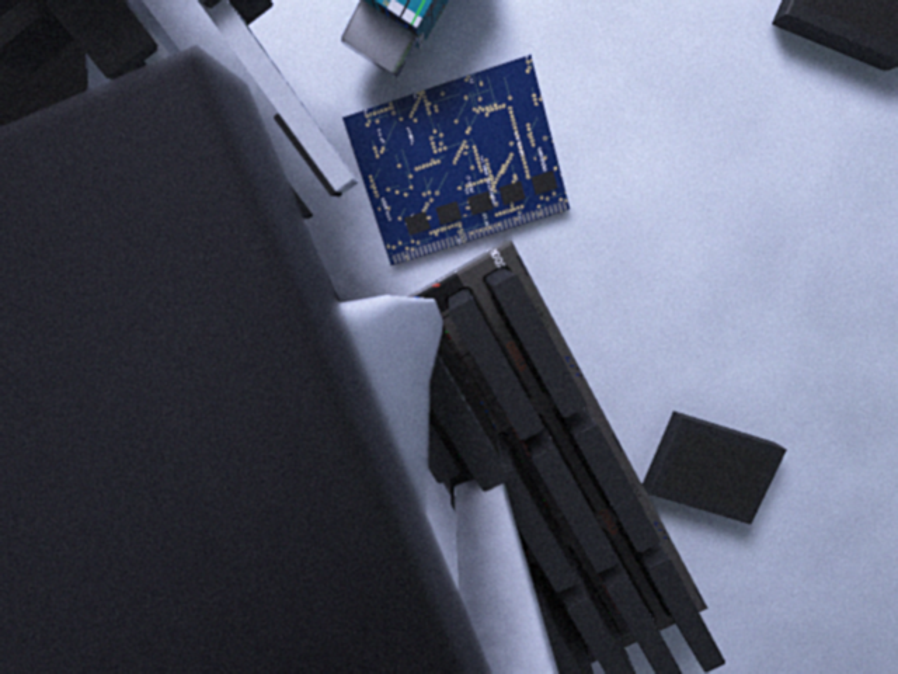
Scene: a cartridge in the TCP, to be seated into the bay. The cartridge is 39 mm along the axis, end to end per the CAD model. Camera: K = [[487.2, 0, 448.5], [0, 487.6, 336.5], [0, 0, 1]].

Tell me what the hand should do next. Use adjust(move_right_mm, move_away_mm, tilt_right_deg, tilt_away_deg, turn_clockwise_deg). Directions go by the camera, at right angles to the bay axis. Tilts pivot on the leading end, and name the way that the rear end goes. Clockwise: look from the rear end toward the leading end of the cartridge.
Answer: adjust(0.0, -0.3, 0, 0, 0)

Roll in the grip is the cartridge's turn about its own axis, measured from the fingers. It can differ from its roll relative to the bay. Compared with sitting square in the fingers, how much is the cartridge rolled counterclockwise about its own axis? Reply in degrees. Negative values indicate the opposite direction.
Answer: 9
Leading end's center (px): (453, 380)
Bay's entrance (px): (453, 371)
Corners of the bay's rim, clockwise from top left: (408, 321), (431, 308), (496, 420), (474, 432)
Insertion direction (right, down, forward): [0.00, -0.19, 0.98]
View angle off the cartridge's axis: 16 degrees
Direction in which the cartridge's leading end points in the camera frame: [0.00, -0.19, 0.98]
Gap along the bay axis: 11.9 mm
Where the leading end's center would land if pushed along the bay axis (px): (453, 372)
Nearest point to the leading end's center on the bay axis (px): (453, 380)
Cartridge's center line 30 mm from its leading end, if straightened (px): (454, 407)
